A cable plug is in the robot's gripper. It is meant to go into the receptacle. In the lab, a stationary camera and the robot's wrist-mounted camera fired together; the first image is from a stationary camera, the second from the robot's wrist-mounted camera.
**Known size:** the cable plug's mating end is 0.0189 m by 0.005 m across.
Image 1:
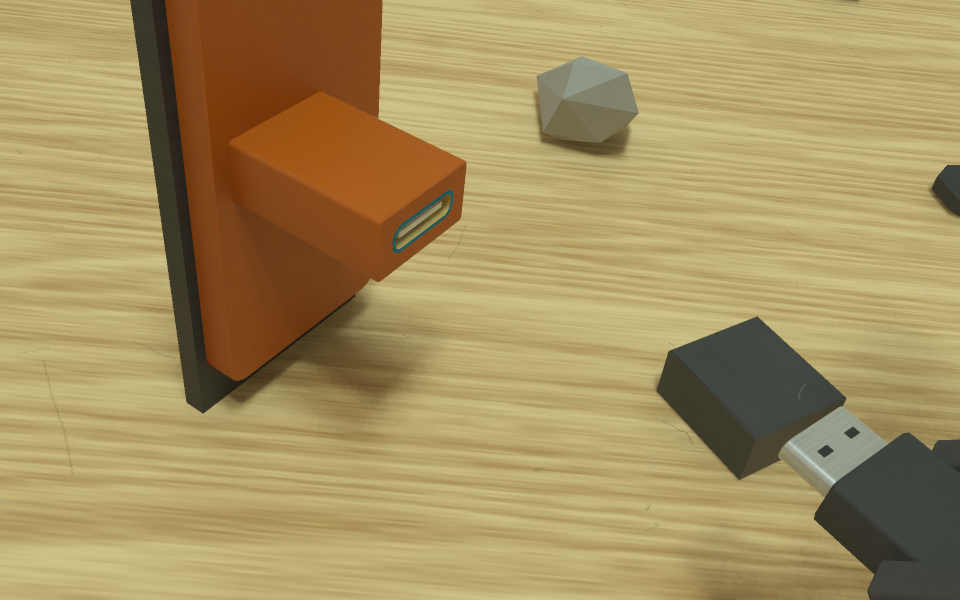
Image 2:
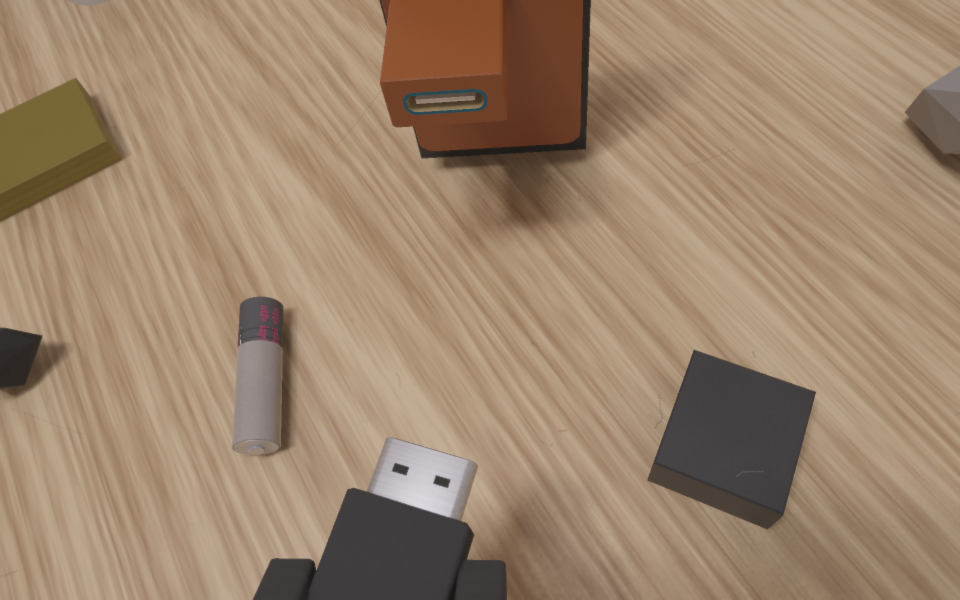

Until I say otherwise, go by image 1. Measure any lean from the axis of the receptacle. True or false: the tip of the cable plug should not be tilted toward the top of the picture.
True

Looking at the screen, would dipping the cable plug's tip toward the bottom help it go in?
Yes

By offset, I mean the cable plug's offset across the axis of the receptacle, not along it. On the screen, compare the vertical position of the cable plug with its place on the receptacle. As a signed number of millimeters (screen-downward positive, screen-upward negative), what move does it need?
-1.5 mm

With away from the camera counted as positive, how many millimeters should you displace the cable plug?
-2.6 mm

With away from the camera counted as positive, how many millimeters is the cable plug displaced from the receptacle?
2.6 mm

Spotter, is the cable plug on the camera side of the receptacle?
No

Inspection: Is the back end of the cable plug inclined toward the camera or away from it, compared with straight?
The back end is inclined 10° toward the camera.
